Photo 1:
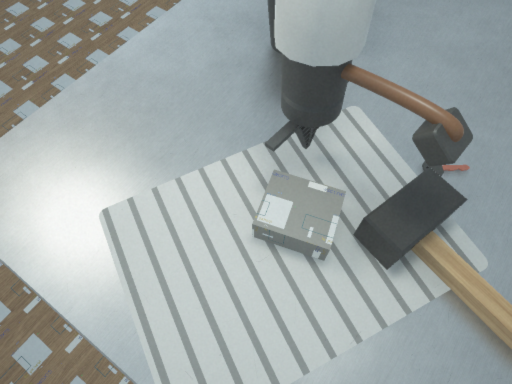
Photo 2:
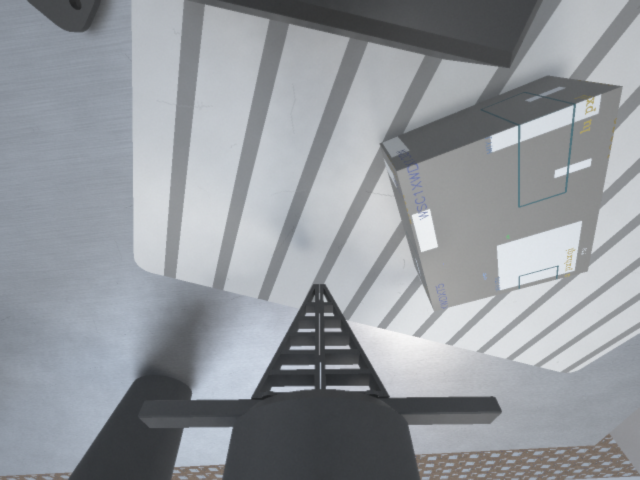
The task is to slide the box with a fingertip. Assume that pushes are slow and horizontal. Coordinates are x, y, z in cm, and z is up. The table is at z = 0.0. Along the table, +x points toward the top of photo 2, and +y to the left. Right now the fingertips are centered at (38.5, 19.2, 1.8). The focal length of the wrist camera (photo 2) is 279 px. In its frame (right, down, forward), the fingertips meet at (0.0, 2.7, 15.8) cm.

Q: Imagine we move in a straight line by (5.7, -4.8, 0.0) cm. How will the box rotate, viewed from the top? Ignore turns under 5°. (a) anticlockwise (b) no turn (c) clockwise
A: c

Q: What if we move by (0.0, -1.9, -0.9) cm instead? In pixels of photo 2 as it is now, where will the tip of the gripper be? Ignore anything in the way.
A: (350, 276)

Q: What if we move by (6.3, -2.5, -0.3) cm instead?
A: (374, 180)

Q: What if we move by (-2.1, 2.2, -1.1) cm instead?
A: (284, 298)

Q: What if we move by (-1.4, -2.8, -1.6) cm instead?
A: (361, 284)
